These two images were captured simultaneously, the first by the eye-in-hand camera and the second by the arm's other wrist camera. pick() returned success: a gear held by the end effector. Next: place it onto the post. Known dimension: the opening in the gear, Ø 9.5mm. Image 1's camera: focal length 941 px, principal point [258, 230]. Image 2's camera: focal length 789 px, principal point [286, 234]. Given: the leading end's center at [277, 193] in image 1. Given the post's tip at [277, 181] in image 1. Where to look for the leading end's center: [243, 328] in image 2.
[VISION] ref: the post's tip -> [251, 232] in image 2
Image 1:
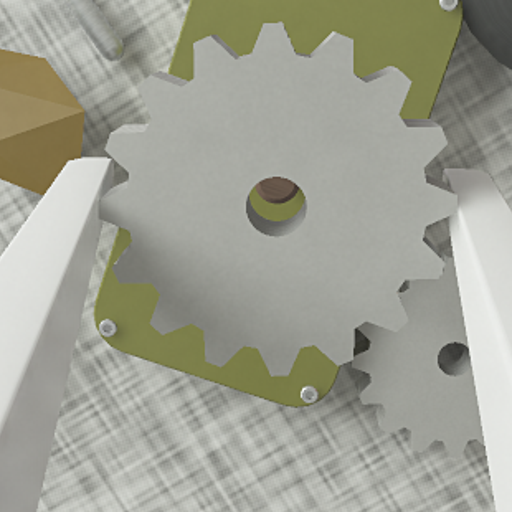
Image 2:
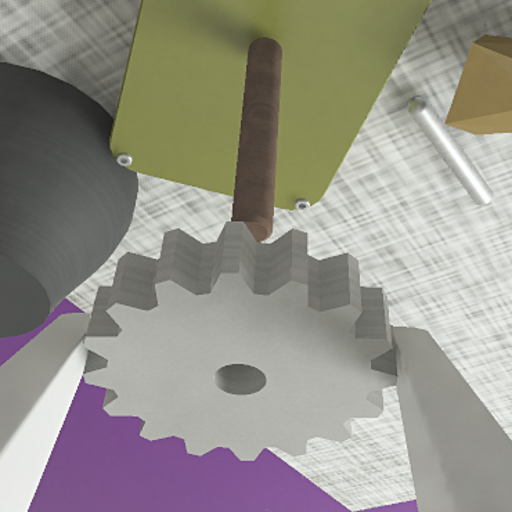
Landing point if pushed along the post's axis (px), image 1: [277, 181]

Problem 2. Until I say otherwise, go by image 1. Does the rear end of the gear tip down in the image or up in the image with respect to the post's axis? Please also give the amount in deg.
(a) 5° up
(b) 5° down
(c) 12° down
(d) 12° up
b

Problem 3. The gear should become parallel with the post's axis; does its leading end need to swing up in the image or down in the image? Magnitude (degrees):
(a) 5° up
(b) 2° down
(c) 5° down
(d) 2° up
c
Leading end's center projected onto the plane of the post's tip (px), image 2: [251, 232]

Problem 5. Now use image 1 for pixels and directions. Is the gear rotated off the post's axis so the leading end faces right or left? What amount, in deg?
Right, 1°
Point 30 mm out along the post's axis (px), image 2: [241, 356]
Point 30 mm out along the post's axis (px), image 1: [276, 197]
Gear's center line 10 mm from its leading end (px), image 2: [240, 372]

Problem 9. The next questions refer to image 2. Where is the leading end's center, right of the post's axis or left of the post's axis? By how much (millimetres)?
Left, 0.1 mm

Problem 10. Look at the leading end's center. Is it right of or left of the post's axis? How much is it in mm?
Left, 0.1 mm
